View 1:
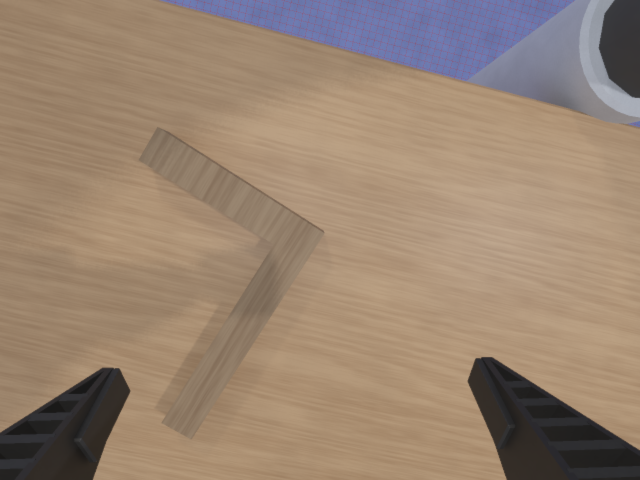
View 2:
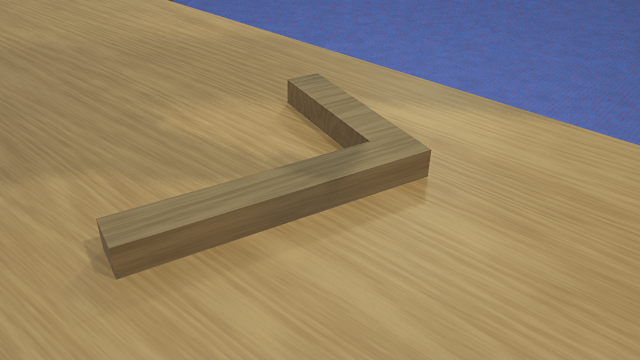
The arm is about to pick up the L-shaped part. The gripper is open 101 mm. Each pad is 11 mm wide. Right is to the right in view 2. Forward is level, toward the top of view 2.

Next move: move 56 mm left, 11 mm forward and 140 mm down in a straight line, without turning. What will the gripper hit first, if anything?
The table
